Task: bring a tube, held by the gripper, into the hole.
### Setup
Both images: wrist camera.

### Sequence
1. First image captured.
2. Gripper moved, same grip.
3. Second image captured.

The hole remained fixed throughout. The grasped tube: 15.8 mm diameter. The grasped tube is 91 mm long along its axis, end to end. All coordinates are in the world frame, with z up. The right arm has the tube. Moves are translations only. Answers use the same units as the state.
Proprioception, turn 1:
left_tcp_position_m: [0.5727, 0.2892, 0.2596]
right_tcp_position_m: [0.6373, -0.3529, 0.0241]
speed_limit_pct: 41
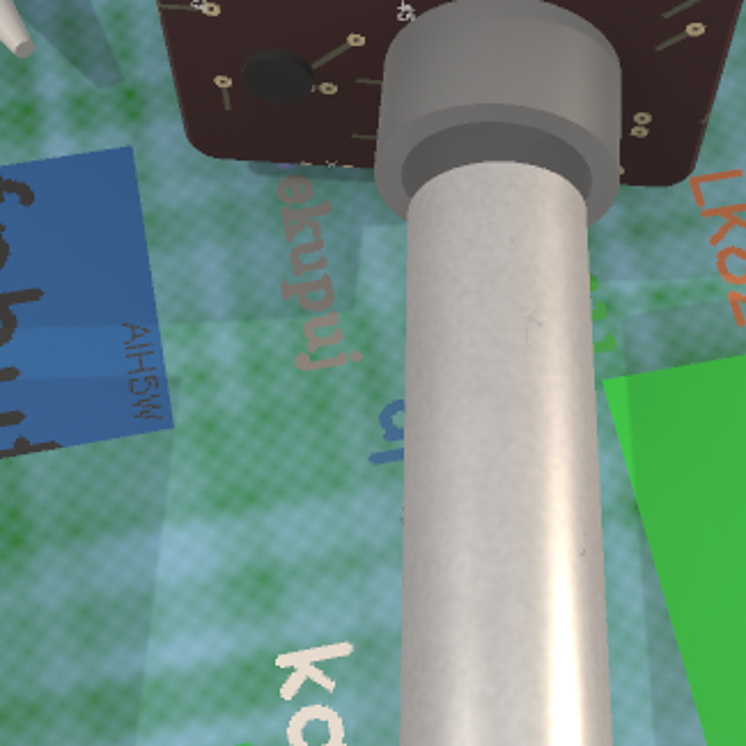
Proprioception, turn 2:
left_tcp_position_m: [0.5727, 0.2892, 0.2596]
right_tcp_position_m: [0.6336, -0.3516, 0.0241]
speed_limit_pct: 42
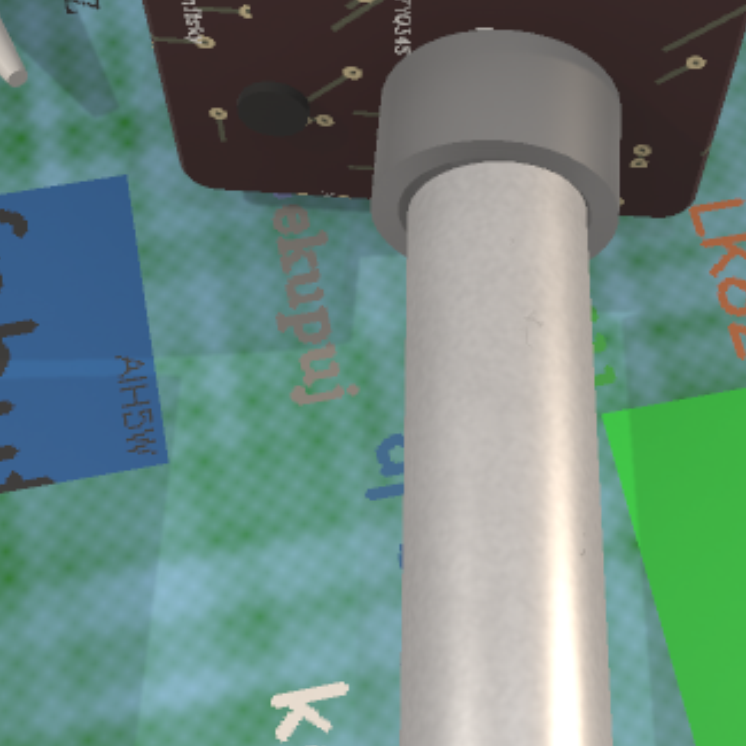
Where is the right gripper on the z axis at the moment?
0.0241 m

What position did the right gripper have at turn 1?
[0.6373, -0.3529, 0.0241]

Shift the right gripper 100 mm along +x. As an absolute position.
[0.7336, -0.3516, 0.0241]
